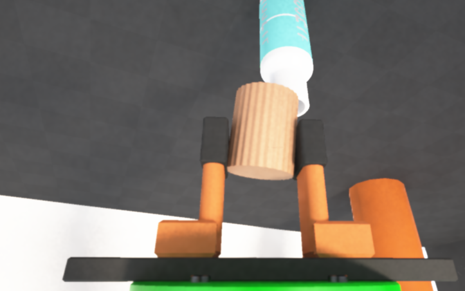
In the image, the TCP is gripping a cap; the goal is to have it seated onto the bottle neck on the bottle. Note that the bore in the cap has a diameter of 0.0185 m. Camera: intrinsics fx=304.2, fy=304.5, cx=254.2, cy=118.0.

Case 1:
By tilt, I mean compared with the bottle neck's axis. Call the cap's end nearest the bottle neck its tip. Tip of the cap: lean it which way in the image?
Left

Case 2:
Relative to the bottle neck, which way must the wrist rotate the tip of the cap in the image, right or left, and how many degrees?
Left, 7.7 degrees

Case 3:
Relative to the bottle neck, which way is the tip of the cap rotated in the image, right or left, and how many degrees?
Right, 7.7 degrees

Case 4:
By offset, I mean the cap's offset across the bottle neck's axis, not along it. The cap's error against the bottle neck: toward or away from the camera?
Toward

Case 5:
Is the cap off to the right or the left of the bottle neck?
It's off to the left.

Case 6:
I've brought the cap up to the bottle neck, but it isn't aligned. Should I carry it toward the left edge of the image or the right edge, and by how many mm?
The right edge, 8.9 mm

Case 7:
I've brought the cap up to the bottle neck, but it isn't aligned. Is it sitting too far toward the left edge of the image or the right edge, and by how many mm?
The left edge, 8.9 mm

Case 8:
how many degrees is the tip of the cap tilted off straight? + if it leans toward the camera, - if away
+13.0°

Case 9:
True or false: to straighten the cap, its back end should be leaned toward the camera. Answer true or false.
true

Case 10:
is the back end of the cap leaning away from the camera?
yes
